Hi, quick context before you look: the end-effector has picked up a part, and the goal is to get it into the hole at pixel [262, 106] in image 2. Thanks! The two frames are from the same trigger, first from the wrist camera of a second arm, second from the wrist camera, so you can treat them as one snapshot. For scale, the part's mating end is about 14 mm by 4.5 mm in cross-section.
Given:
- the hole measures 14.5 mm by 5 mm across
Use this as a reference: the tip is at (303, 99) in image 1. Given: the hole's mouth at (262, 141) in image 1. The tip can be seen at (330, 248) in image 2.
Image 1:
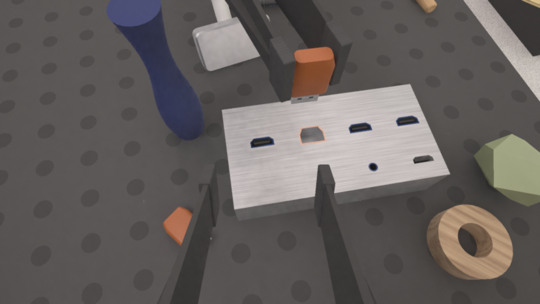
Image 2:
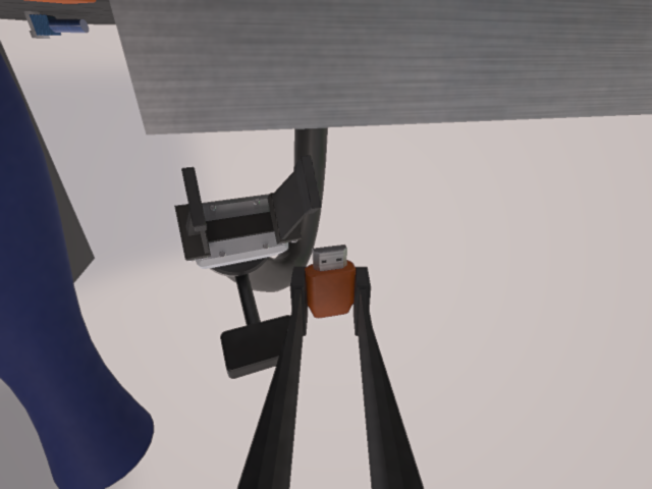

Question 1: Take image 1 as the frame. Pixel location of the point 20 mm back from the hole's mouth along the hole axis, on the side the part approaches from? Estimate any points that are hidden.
(261, 128)
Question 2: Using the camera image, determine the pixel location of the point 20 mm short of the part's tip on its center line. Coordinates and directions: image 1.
(309, 74)
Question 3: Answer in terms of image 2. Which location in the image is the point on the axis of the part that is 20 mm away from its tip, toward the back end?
(330, 287)
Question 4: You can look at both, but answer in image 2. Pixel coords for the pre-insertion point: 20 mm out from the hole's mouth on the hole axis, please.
(269, 173)
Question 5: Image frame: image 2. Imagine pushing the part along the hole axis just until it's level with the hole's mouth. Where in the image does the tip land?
(331, 101)
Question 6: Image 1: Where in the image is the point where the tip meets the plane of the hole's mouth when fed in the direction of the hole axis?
(293, 144)
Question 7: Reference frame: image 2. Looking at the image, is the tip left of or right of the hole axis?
Right
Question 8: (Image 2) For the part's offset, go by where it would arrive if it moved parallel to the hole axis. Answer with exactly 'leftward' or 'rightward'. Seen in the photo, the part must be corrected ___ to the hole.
leftward
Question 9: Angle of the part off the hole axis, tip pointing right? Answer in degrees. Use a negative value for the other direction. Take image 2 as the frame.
-1.0
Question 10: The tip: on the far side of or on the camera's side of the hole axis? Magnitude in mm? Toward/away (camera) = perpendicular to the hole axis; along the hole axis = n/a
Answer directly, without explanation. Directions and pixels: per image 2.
8 mm to the far side
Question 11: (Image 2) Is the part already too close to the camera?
No
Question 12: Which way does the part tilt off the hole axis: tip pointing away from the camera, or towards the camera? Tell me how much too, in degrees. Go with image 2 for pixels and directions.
0.2° towards
